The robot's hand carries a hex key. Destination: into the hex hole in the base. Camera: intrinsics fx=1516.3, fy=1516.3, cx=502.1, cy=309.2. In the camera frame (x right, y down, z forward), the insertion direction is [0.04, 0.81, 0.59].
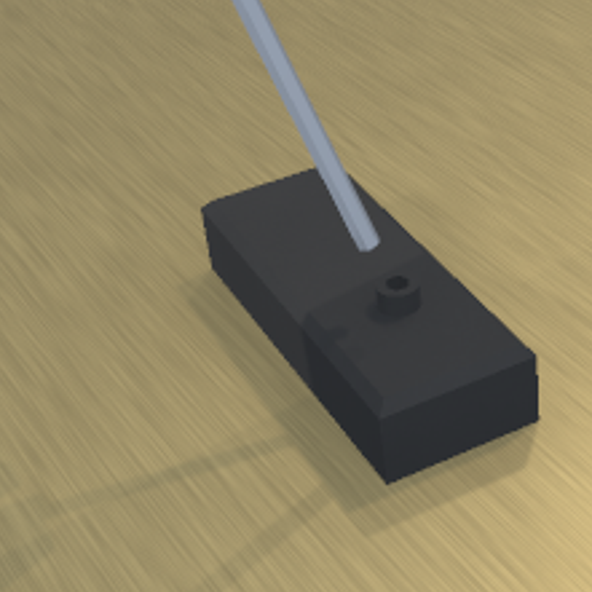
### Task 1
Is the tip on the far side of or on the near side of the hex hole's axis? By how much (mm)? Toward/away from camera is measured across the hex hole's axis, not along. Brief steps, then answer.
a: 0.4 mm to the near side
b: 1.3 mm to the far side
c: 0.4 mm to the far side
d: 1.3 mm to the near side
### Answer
Tip at (370, 245), hex hole at (397, 283)
Gap along the axis ≈ 7.5 mm
Pushed straight in, it lands at (374, 290)
Its miss has a component of 5.3 px to the near side
Scale that way ≈ 4.08 px/mm
Offset = 5.3 / 4.08 = 1.3 mm
Answer: d
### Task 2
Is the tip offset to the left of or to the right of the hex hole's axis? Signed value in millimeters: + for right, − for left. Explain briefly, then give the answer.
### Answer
Tip at (370, 245), hex hole at (397, 283)
Gap along the axis ≈ 7.5 mm
Pushed straight in, it lands at (374, 290)
Its miss has a component of 23.1 px left
Scale that way ≈ 7.17 px/mm
Offset = 23.1 / 7.17 = 3.2 mm
Answer: -3.2
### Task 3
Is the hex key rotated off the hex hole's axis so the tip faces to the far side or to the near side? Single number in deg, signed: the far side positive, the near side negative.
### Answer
-9
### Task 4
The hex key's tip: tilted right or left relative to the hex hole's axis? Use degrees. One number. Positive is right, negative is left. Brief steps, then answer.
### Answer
Tip at (370, 245)
30 mm back along its center line: (271, 51)
If it were straight, that would be at (348, 45)
The difference has a component of 77.7 px left
At about 7.97 px/mm, that's 77.7 / 7.97 = 9.7 mm
Its back end leans asin(9.7 / 30) = 19° that way, so its tip points right
Answer: 19
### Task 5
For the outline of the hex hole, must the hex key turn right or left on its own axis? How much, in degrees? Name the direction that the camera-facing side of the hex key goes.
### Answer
Can't tell exactly from this view: probably between 21° left and 27° right. A closer look or another angle would help.
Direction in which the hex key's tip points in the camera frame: [0.38, 0.80, 0.46]
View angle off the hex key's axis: 67°
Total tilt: 21°
